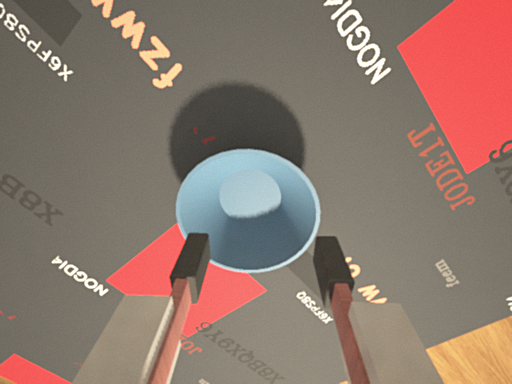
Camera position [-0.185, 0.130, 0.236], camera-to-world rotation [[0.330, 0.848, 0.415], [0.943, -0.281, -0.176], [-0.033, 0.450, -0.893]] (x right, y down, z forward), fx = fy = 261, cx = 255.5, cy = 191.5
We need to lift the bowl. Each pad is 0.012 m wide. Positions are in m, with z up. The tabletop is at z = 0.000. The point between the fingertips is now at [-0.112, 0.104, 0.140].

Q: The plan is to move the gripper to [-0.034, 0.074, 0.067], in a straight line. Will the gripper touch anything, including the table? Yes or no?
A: No

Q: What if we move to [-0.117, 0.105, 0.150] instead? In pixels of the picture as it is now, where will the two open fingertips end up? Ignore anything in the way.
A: [202, 253] and [316, 256]

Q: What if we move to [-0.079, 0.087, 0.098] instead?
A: [217, 251] and [289, 253]
